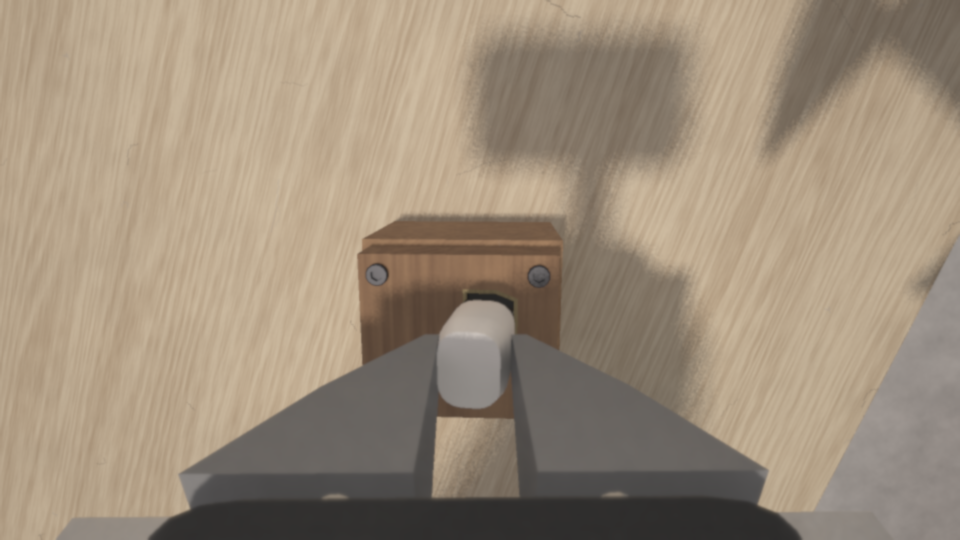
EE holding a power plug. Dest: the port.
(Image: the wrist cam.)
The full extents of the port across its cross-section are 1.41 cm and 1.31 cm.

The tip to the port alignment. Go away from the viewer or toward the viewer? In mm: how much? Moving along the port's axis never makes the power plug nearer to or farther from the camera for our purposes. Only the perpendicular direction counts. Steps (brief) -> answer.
Tip at (489, 325), port at (490, 318)
Gap along the axis ≈ 4.2 mm
Pushed straight in, it lands at (489, 320)
Its miss has a component of 2.4 px away from the viewer
Scale that way ≈ 3.48 px/mm
Offset = 2.4 / 3.48 = 0.7 mm
Final answer: Toward, 0.7 mm

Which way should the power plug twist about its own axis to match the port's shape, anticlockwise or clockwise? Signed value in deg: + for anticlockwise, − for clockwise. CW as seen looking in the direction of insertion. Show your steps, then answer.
Across its tip, its midline runs from (466, 324) to (513, 326)
Matched to the port, that would run from (466, 324) to (513, 326)
So it's rolled about 0°
Final answer: 0

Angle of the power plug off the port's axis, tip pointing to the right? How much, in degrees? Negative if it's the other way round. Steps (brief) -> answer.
Tip at (489, 325)
30 mm back along its center line: (469, 367)
If it were straight, that would be at (484, 368)
The difference has a component of 15.0 px to the left
At about 4.69 px/mm, that's 15.0 / 4.69 = 3.2 mm
Its tail end leans asin(3.2 / 30) = 6° that way, so its tip points to the right
Final answer: 6
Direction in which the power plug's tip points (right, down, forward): [0.15, -0.19, 0.97]
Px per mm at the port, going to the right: 3.6
